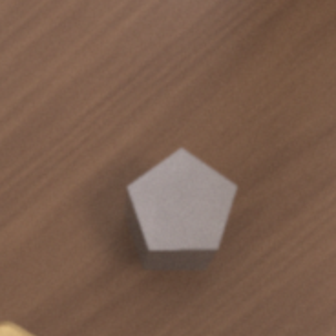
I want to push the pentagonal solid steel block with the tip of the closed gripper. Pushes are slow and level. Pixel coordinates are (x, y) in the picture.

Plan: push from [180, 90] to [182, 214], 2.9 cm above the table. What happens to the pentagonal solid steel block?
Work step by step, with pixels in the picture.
In the picture, it goes mostly down.
The center of mass is at [178, 216]. Projected to the push's height, it's at [180, 209].
The push's line passes through the center of mass.
Pushing down, through the center of mass, slides it with almost no turn.
Answer: It slides along with almost no turn.
